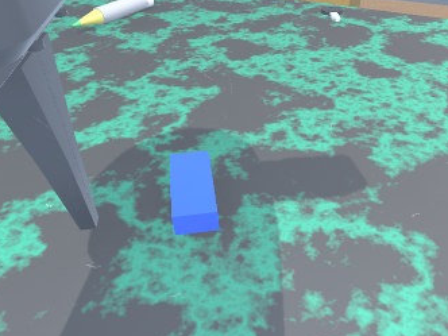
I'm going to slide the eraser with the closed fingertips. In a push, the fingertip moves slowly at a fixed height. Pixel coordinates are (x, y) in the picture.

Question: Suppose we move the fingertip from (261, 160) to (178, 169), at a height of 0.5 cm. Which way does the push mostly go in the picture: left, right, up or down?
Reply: left

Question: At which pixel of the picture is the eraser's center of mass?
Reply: (193, 189)

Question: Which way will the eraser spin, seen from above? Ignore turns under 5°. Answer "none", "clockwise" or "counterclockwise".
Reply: counterclockwise
